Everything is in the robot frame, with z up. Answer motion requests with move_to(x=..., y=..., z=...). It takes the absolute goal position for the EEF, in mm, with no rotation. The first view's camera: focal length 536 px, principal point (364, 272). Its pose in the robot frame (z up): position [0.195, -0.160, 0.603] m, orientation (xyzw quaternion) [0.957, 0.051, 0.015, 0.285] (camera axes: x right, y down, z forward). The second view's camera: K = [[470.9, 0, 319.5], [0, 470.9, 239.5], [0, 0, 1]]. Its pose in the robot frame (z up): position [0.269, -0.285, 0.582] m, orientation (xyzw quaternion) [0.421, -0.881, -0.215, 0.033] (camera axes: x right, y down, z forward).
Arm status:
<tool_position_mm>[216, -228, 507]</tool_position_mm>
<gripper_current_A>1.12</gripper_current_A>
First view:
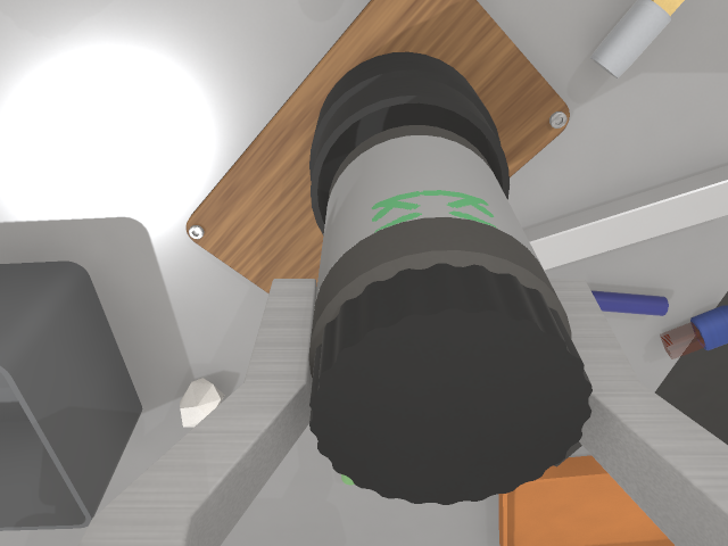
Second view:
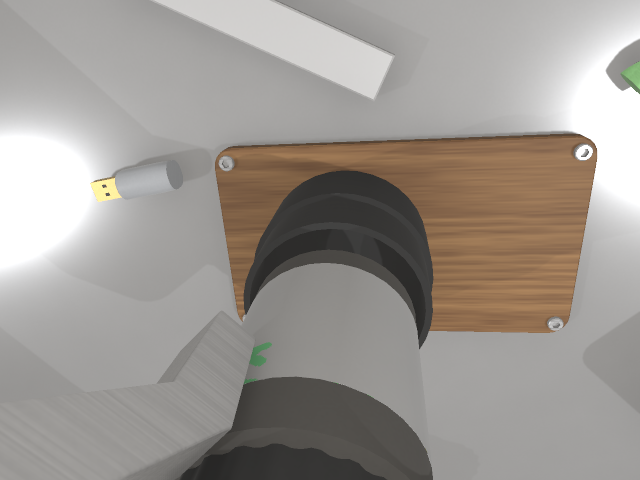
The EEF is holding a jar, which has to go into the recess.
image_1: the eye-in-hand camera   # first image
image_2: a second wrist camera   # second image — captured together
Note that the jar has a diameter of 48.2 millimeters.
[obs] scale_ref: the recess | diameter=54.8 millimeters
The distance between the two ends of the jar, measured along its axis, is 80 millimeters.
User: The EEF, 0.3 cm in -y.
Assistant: move_to(x=216, y=-231, z=507)
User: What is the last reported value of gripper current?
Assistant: 1.12 A
